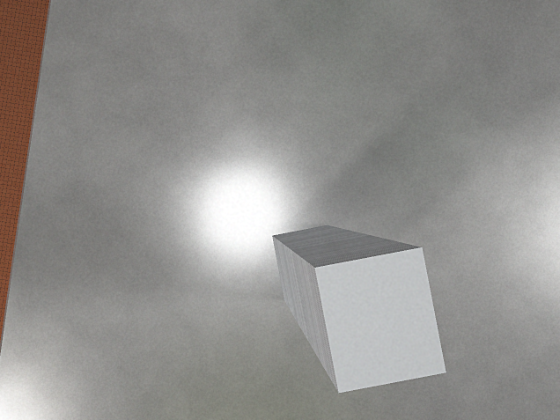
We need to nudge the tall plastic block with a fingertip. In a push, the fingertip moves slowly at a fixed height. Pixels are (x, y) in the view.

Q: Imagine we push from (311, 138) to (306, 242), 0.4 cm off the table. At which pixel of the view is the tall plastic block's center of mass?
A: (331, 282)

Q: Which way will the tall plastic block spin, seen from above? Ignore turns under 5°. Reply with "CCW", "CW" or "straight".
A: straight
